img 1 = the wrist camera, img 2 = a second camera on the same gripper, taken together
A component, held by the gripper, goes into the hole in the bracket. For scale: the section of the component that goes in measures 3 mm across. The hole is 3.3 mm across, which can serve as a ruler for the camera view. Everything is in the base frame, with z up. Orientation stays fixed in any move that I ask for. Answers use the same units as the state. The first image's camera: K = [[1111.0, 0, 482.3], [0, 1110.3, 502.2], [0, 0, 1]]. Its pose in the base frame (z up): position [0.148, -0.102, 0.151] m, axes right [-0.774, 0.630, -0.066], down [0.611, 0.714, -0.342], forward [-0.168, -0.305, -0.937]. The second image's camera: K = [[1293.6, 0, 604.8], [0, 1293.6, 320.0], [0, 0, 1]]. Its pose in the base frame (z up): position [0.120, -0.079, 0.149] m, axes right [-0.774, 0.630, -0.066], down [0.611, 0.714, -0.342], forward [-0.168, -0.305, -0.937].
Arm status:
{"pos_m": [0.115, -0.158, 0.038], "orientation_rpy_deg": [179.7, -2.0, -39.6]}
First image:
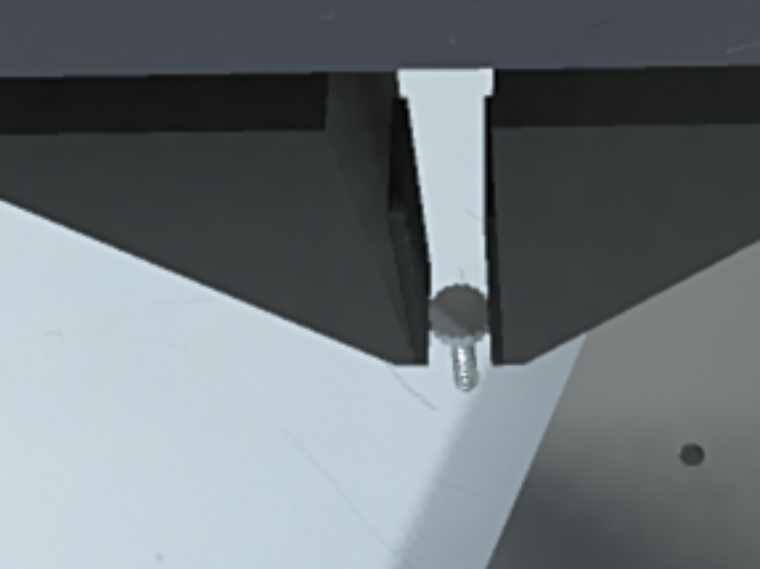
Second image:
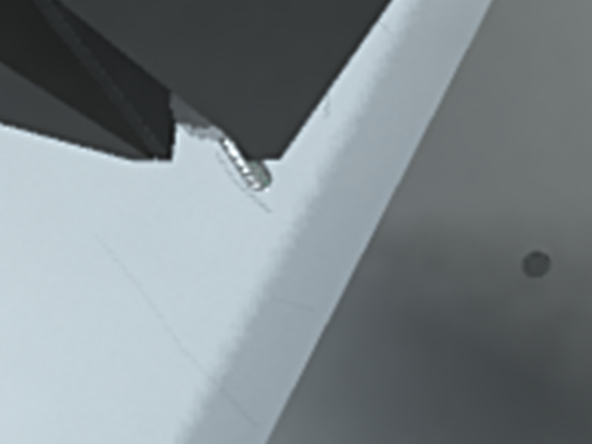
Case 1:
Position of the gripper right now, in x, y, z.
[0.115, -0.158, 0.038]

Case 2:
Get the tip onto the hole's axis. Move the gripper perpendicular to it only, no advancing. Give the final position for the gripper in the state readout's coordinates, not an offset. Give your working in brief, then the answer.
Now at [0.115, -0.158, 0.038]
Move by [-0.019, 0.023, 0.000]
x: 0.115 - 0.019 = 0.096
y: -0.158 + 0.023 = -0.135
z: 0.038 + 0.000 = 0.038
Answer: [0.096, -0.135, 0.038]

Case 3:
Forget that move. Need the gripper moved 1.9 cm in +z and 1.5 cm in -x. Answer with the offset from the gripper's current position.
[-0.015, 0.000, 0.019]

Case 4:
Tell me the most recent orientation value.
[179.7, -2.0, -39.6]
